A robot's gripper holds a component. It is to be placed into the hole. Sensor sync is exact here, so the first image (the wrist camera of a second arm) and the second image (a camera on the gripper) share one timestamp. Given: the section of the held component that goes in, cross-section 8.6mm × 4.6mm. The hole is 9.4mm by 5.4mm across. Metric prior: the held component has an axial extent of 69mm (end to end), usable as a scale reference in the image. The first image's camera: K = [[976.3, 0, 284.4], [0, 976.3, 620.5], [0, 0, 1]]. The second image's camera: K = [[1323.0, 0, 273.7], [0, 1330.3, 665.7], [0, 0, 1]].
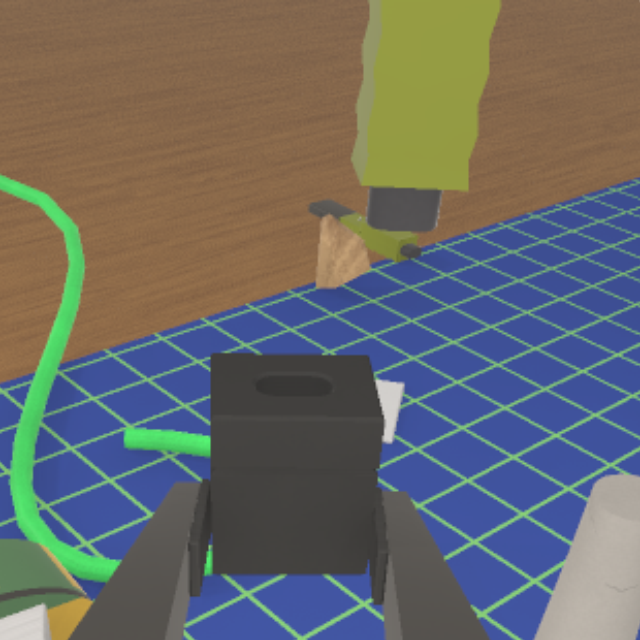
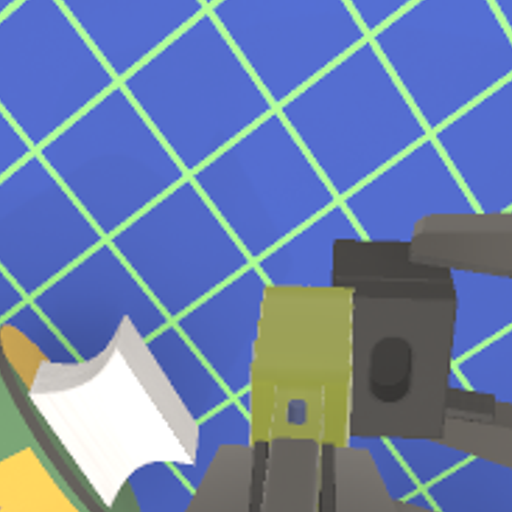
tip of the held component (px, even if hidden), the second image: x=308, y=320
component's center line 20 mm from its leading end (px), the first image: x=427, y=32
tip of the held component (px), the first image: x=400, y=225
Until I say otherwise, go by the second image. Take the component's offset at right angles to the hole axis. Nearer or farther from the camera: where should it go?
farther
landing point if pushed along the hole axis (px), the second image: x=308, y=276
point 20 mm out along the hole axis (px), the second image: x=398, y=438
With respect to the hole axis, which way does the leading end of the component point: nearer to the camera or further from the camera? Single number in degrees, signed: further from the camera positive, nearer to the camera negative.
1
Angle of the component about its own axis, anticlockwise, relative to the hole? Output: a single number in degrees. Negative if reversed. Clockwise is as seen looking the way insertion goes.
0
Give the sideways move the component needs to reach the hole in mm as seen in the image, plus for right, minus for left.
+10.1 mm
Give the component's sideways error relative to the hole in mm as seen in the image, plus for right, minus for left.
-10.1 mm
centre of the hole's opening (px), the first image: x=294, y=383
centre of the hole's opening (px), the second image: x=391, y=371
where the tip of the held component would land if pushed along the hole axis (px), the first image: x=387, y=341
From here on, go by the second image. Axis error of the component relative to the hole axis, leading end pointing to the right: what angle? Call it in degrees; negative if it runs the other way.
1
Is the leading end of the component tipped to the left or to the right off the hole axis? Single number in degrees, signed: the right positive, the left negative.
1
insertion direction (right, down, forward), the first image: [-0.04, 0.74, 0.67]
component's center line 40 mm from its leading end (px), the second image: x=295, y=470
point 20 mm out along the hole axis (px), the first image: x=303, y=213
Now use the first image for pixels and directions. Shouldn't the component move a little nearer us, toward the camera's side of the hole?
Yes
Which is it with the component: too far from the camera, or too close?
Too far from the camera, 13.3 mm.
